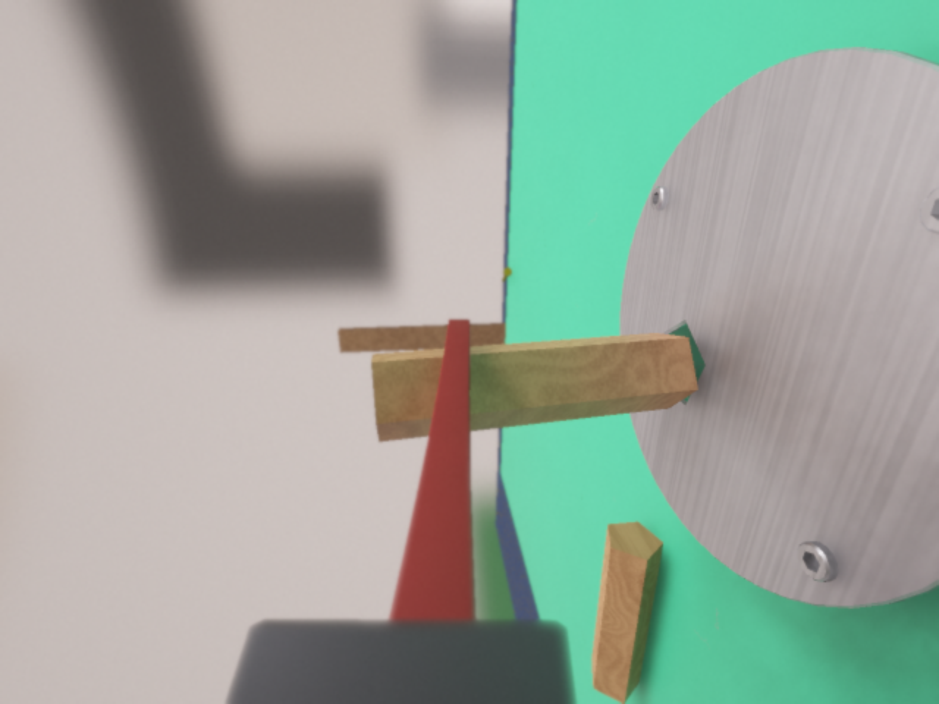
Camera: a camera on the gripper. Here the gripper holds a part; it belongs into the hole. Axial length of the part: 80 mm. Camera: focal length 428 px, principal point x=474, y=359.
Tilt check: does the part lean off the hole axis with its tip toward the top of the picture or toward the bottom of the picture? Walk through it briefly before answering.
Tip at x=670, y=368
50 mm back along its center line: x=494, y=385
If it were straight, that would be at x=490, y=376
The difference has a component of 8.2 px toward the bottom of the picture
At about 3.89 px/mm, that's 8.2 / 3.89 = 2.1 mm
Its rear end leans asin(2.1 / 50) = 2° that way, so its tip points toward the top of the picture
Final answer: Up
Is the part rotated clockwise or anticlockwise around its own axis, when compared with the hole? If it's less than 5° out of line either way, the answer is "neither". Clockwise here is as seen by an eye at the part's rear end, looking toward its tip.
Clockwise
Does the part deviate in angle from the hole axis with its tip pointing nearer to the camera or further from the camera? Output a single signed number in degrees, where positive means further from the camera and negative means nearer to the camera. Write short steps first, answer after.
If it were straight, the part would be seen about 59° from end-on
It's seen about 54° from end-on
Its rear end leans 59 - 54 = 5° nearer to the camera, so its tip points further from the camera
Final answer: 5
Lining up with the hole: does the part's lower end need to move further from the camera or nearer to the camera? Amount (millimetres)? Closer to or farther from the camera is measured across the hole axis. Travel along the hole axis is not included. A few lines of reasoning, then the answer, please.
Tip at x=670, y=368, hole at x=677, y=361
Gap along the axis ≈ 4.9 mm
Pushed straight in, it lands at x=687, y=367
Its miss has a component of 9.4 px nearer to the camera
Scale that way ≈ 2.08 px/mm
Offset = 9.4 / 2.08 = 4.5 mm
Final answer: 4.5 mm further
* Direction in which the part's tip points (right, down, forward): [0.98, -0.08, 0.20]
